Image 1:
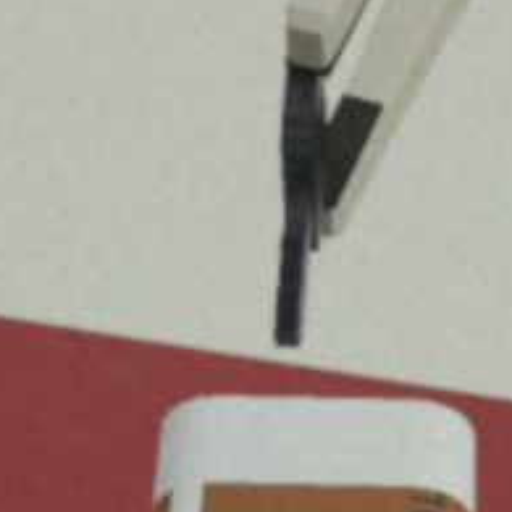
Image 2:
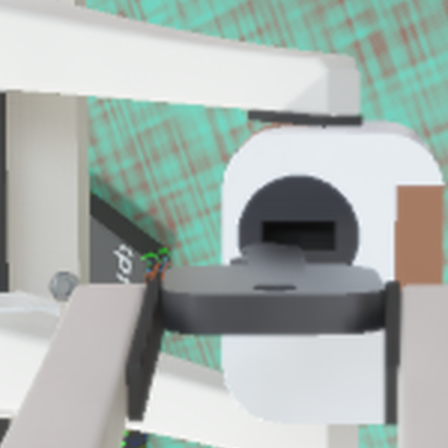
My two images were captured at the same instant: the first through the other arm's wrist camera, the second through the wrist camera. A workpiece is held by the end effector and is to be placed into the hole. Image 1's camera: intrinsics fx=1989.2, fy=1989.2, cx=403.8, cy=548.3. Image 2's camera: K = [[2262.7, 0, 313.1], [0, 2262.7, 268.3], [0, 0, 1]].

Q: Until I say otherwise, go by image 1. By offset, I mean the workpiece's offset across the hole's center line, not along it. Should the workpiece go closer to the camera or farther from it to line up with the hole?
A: Farther
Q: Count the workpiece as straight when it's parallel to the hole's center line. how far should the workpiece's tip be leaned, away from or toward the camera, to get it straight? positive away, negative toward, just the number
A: +4°
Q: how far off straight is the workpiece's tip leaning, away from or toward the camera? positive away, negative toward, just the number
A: -4°
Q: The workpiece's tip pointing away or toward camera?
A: toward
